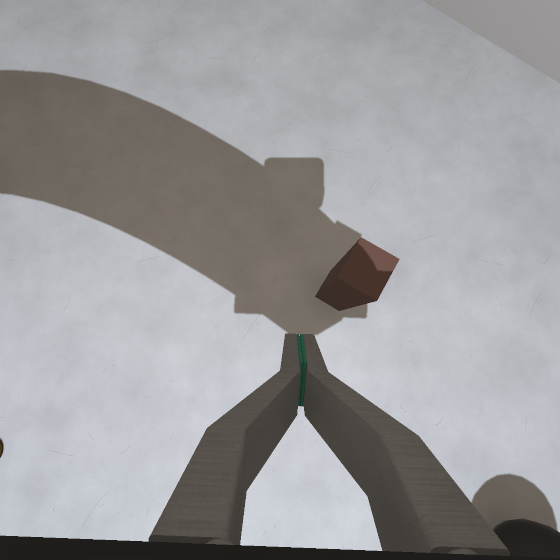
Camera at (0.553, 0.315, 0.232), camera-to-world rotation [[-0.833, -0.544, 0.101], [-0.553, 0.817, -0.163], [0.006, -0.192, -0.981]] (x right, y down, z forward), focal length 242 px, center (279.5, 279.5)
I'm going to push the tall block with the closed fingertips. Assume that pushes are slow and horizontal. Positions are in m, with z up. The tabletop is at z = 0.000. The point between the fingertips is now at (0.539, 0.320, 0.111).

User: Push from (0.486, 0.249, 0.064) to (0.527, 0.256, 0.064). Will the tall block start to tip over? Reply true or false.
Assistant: true
